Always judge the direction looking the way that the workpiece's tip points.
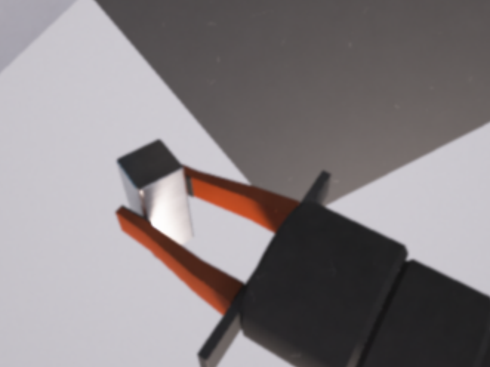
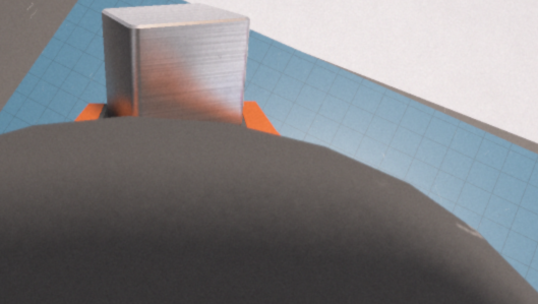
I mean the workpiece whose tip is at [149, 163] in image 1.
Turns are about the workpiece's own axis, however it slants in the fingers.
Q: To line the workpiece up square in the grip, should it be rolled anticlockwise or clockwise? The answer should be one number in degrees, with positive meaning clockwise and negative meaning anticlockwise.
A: 22

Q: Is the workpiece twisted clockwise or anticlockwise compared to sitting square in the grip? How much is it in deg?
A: anticlockwise, 22°

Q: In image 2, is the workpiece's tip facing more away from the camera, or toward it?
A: away
